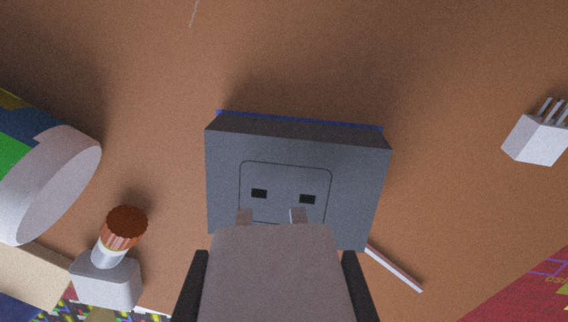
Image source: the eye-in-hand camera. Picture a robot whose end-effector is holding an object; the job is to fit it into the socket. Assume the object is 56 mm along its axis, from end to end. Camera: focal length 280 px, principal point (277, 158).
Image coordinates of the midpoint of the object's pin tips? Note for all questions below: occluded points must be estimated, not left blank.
(271, 210)
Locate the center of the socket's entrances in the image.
(283, 196)
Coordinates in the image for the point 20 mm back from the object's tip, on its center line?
(272, 249)
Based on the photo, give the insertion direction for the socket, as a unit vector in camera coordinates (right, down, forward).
[0.09, -0.43, 0.90]
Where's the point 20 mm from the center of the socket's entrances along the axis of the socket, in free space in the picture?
(279, 224)
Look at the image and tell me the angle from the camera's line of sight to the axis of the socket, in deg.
33
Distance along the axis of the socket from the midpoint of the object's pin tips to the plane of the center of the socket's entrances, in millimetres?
10.5 mm
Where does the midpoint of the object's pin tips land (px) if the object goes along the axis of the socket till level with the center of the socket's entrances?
(273, 196)
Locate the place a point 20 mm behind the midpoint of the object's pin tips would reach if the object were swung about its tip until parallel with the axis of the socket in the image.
(264, 243)
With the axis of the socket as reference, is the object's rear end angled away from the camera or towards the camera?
away
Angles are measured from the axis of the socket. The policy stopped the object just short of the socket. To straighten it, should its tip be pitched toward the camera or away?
Its tip should be pitched away from the camera.
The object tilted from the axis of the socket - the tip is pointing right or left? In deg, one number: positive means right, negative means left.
-9
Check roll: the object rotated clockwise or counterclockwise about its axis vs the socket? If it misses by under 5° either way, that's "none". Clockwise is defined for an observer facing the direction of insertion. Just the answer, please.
none
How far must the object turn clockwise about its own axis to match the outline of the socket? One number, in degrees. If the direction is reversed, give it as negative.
4
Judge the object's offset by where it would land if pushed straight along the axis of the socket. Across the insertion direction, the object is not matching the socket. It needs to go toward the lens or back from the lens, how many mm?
Toward the lens, 0.9 mm.
